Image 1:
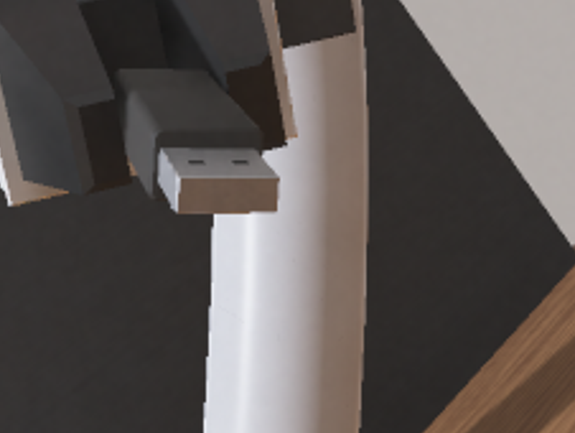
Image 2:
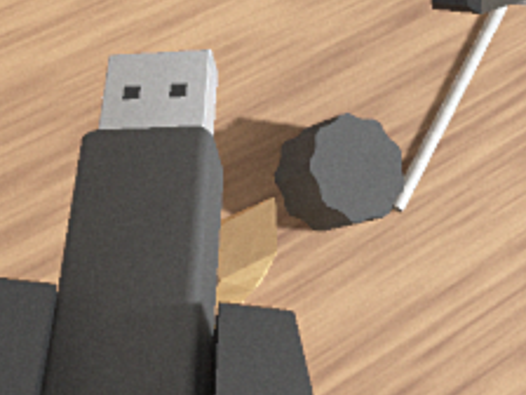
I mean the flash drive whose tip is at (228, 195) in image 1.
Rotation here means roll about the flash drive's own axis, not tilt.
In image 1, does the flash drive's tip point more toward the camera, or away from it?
Toward

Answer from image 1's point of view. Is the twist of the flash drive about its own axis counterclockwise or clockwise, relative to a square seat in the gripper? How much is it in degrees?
Clockwise, 14.2 degrees
